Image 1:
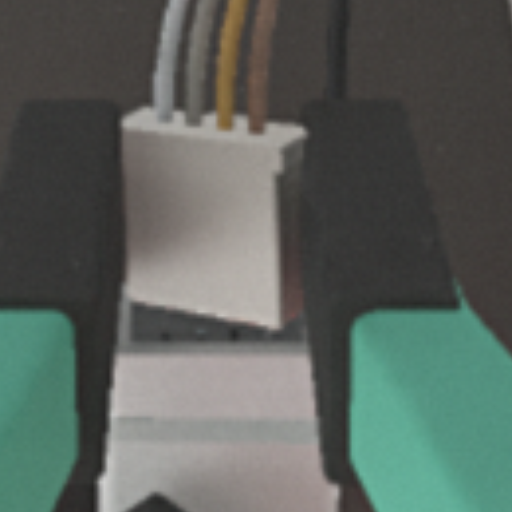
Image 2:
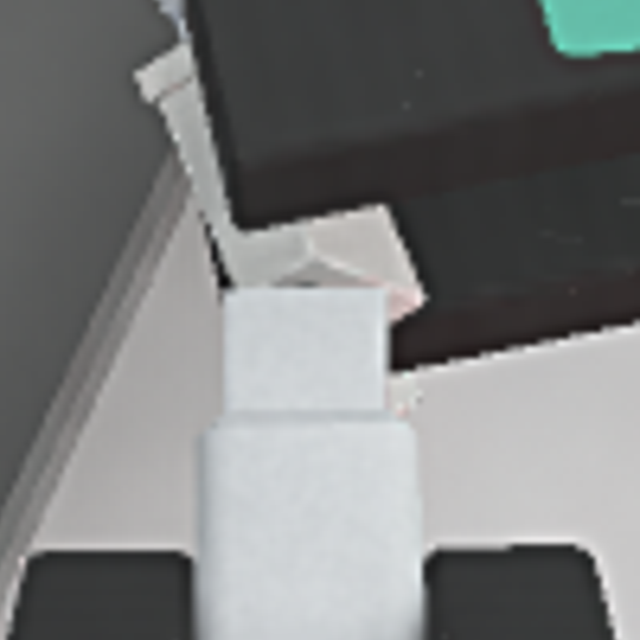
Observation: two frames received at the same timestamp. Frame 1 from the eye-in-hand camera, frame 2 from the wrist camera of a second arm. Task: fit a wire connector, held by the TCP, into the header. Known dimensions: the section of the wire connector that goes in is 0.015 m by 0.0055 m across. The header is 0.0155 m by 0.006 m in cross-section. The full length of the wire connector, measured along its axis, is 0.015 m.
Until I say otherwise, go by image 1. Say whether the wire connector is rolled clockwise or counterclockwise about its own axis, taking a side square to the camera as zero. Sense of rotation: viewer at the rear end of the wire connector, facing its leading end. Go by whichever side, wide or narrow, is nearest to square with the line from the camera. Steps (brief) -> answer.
Across its leading end, its midline runs from (143, 289) to (296, 318)
Square to the camera, that would run from (130, 306) to (305, 300)
So it's rolled about 30° clockwise
=> clockwise
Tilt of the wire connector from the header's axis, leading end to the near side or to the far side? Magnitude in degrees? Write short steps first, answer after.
If it were straight, the wire connector would be seen about 48° from end-on
It's seen about 68° from end-on
Its rear end leans 68 - 48 = 20° to the far side, so its leading end points to the near side
=> 20° to the near side
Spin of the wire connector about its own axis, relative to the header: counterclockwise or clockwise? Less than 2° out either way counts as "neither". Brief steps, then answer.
Across its leading end, its midline runs from (143, 289) to (296, 318)
Matched to the header, that would run from (130, 306) to (305, 301)
So it's rolled about 29° clockwise
=> clockwise
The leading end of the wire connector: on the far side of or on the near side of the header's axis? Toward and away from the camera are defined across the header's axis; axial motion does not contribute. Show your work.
Image 1: leading end at (217, 303), header at (217, 318)
Image 2: leading end at (336, 302), header at (305, 355)
Let g be the gap along the axis, d the offset away from image 1's camera, and s the offset to the right in image 1
s ≈ 0.0 mm
In image 1 it looks 1.2 mm out along the axis: 0.74 g + 0.68 d = 1.2
In image 2 it looks 1.8 mm across the axis (right is positive): -1.0 d = 1.8
Solving: g = 3.3 mm, d = -1.8 mm
=> near side
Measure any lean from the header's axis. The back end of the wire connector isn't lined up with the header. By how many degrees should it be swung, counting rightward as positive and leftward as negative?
+2°
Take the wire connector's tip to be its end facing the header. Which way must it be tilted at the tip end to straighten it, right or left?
left
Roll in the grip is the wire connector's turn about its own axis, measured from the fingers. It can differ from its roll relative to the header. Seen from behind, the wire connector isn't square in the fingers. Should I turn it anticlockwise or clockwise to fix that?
anticlockwise
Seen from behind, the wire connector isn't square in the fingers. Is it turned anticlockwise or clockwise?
clockwise
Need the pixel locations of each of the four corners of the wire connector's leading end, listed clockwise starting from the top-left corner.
(126, 300), (159, 278), (310, 306), (281, 330)
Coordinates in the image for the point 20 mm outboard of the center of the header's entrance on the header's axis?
(215, 130)
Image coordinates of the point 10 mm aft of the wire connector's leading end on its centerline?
(212, 189)
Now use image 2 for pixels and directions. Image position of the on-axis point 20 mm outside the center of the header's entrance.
(301, 53)
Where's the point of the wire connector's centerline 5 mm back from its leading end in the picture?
(305, 229)
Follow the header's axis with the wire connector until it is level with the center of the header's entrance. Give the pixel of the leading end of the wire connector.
(337, 355)
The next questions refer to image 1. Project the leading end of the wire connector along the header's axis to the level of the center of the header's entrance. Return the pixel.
(217, 333)
